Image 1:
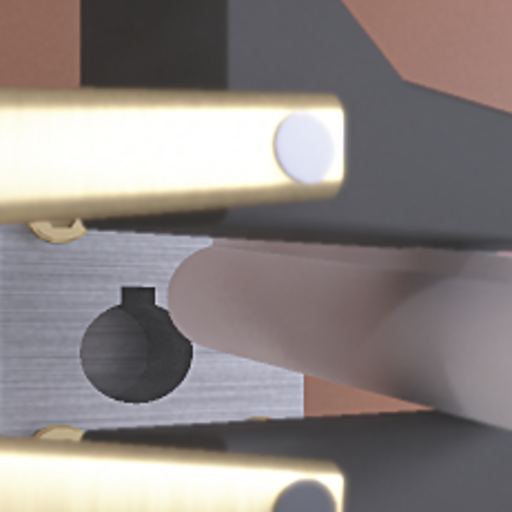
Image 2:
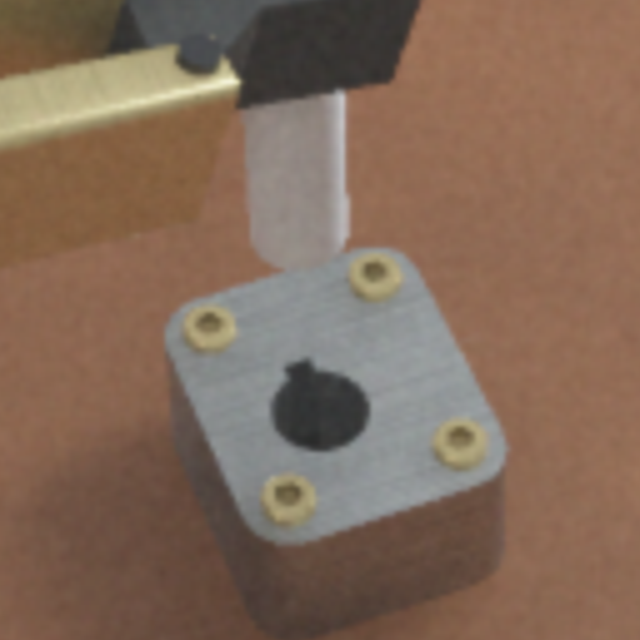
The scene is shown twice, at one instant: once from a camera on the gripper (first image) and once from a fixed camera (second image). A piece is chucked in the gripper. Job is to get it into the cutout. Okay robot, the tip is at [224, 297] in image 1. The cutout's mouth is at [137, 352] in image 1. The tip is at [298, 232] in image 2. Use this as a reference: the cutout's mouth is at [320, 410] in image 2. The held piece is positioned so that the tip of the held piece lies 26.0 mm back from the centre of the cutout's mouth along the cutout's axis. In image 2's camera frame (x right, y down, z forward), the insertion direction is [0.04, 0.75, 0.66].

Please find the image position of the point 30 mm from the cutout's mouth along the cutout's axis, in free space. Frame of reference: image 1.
[236, 355]

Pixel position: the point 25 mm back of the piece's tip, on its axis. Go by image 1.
[316, 315]

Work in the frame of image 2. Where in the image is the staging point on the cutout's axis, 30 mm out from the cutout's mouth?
[314, 249]

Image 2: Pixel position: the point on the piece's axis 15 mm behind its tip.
[295, 155]

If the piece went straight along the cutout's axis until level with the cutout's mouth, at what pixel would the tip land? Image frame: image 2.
[303, 371]

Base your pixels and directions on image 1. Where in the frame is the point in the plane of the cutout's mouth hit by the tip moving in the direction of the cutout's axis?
[140, 300]

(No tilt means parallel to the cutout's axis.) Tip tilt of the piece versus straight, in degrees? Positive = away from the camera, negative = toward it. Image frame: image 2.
+5°

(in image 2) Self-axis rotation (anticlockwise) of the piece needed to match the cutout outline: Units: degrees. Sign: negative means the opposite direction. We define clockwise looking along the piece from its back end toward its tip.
0

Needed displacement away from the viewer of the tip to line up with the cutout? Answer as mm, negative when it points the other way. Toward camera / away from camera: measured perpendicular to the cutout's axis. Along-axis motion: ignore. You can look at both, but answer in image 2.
-5.8

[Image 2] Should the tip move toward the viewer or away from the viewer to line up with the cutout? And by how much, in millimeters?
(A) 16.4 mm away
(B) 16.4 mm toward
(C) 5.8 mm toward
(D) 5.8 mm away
C

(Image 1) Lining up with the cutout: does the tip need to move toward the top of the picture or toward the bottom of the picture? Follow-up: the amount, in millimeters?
6.0 mm down
